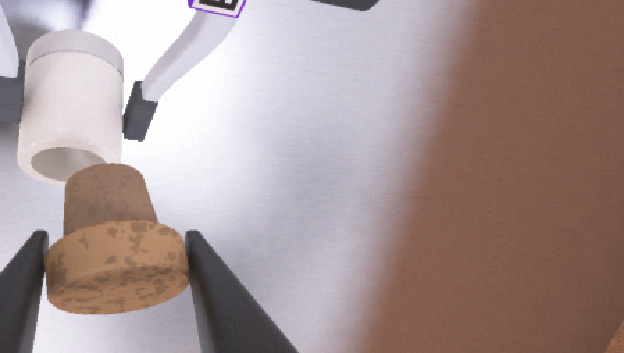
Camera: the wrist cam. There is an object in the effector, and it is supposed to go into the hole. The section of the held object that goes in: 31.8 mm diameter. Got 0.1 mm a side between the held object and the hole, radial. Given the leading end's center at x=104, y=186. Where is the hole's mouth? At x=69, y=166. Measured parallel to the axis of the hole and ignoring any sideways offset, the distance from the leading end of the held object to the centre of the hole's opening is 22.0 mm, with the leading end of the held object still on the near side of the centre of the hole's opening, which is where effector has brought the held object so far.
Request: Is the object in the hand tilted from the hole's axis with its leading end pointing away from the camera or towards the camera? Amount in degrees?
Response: away, 9°
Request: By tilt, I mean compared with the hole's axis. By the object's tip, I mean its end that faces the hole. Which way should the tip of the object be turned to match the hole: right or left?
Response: Right
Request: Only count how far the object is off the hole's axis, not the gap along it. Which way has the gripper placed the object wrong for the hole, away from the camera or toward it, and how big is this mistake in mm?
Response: Toward the camera, 31.4 mm.
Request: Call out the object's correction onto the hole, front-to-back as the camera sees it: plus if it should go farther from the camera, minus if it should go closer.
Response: +31.4 mm
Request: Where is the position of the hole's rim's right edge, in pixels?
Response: x=107, y=168
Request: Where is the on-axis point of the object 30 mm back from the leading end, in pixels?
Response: x=116, y=267
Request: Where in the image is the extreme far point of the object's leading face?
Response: x=102, y=206
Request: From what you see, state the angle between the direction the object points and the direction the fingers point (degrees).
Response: 28°
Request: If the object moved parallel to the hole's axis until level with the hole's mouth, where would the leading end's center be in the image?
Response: x=107, y=128
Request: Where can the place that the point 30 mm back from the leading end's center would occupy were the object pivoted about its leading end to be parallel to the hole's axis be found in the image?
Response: x=101, y=272
